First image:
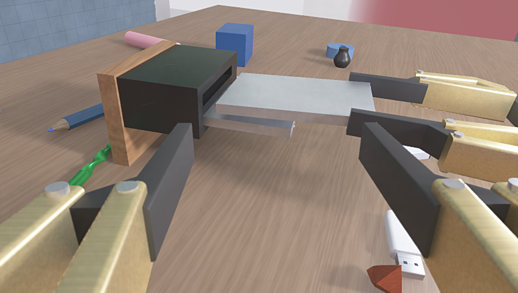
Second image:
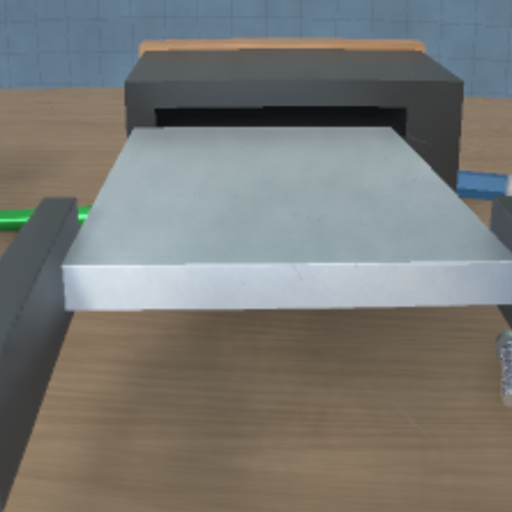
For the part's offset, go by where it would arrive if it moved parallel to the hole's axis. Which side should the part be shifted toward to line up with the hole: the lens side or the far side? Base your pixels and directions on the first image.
the far side
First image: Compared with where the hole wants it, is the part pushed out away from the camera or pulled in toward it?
Pulled in
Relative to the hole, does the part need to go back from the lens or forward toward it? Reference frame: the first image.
Back from the lens, 3.9 mm.
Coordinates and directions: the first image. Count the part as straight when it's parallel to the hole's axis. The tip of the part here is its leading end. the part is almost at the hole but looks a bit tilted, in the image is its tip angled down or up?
its tip is angled down.
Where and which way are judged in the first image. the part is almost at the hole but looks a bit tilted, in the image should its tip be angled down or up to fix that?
its tip should be angled up.
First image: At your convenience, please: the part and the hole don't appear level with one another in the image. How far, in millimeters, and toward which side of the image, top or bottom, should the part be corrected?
Toward the top, 3.8 mm
